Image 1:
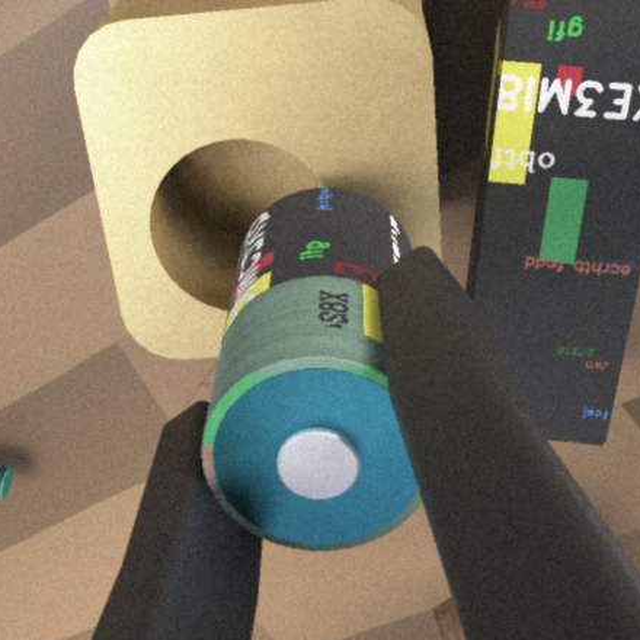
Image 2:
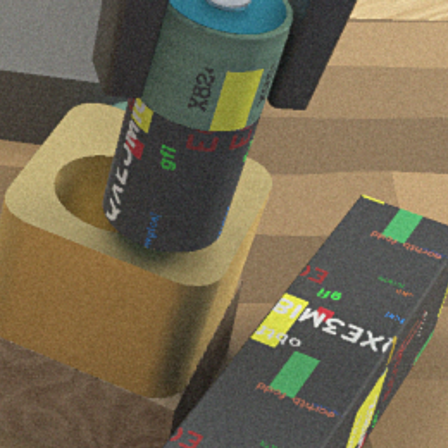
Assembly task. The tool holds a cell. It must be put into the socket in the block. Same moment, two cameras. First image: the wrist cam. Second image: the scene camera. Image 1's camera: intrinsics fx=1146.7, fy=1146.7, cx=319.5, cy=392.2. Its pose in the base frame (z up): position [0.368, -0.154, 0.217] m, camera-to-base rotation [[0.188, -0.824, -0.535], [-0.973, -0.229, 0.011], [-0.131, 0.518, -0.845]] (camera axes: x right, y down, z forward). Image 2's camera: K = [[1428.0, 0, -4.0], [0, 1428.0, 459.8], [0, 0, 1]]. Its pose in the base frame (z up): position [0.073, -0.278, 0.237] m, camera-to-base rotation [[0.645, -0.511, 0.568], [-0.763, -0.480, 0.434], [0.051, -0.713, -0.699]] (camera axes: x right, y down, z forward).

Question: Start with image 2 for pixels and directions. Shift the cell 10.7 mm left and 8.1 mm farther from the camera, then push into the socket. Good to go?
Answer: Yes. It's already straight, so go ahead.
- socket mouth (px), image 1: (242, 229)
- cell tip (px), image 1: (326, 269)
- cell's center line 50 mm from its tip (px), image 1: (318, 460)
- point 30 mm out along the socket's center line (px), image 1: (223, 322)
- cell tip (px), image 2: (162, 214)
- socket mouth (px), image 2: (116, 193)
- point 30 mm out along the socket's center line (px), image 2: (147, 73)
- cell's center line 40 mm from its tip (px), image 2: (211, 47)
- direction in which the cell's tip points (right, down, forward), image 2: [-0.15, 0.67, 0.72]
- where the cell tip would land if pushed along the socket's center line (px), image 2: (158, 227)
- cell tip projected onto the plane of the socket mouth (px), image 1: (326, 259)
